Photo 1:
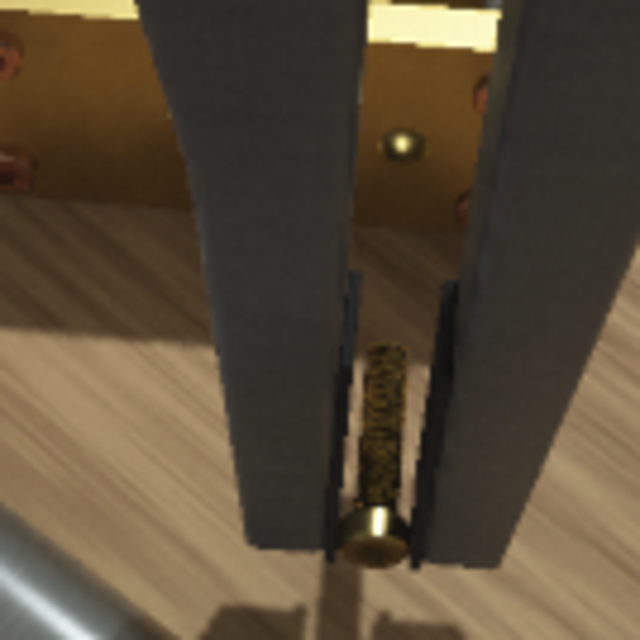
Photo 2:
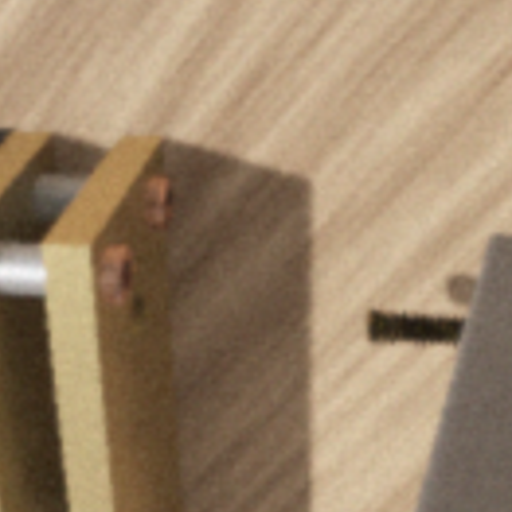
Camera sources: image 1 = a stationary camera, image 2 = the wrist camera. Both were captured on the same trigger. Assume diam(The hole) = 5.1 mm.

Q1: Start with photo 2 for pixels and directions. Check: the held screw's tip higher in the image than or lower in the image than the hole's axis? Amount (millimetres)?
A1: Lower, 0.2 mm
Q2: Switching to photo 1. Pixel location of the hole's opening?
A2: [404, 146]
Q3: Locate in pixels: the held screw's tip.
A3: [387, 351]
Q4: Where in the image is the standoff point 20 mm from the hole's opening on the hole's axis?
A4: [390, 315]
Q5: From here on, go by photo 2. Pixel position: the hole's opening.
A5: [138, 308]
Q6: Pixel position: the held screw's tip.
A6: [366, 325]
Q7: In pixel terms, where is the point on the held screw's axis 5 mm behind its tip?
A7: [415, 328]
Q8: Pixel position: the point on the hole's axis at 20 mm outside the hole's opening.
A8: [326, 320]
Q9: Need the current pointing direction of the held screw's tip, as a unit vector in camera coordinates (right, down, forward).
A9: [-1.00, -0.06, 0.01]
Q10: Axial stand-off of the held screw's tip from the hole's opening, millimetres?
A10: 24.2 mm
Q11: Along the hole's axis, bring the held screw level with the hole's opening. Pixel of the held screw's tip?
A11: [137, 310]
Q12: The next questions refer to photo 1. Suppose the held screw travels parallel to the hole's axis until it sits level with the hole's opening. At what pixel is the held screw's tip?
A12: [404, 144]
